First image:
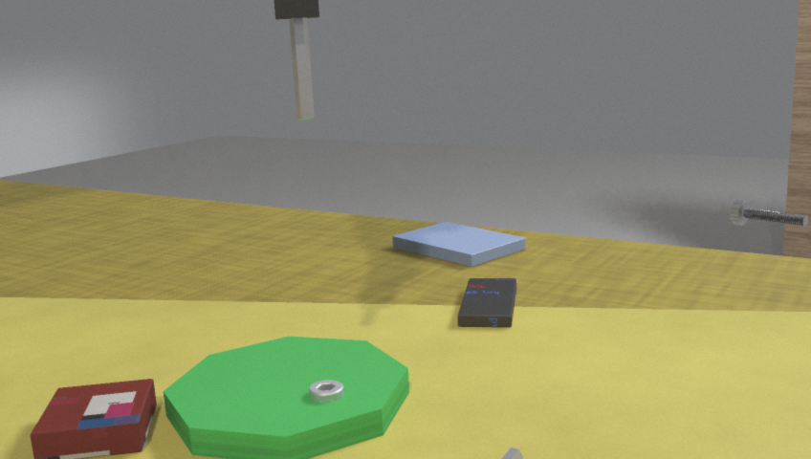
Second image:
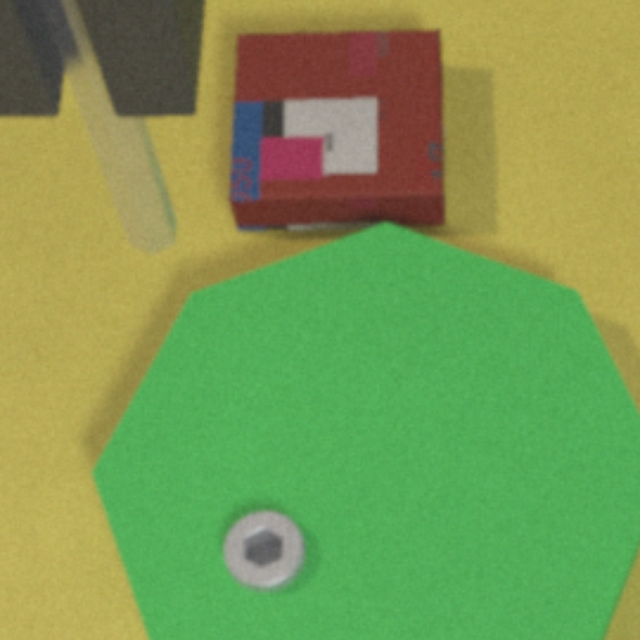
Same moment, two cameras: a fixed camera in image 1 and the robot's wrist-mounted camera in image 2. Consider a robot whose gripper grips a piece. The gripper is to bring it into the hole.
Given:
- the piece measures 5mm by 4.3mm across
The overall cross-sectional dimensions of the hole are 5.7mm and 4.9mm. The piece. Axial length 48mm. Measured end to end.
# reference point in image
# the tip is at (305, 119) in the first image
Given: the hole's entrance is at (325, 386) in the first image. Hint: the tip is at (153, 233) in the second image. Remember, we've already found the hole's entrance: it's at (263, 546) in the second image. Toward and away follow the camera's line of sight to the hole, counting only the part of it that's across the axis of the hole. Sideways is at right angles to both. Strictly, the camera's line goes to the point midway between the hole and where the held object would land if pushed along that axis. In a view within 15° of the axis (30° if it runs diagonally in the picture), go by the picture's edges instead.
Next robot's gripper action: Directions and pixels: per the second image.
It's lined up and straight, so slide it straight in.
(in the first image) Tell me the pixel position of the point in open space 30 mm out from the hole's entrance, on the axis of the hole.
(319, 295)
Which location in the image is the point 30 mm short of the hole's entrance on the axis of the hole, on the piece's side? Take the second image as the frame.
(233, 458)
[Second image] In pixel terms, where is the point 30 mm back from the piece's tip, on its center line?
(89, 44)
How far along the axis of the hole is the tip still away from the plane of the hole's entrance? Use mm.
84 mm
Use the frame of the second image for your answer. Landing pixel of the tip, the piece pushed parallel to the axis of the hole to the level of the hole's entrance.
(261, 546)
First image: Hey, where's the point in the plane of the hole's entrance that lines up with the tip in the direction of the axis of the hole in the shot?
(325, 387)
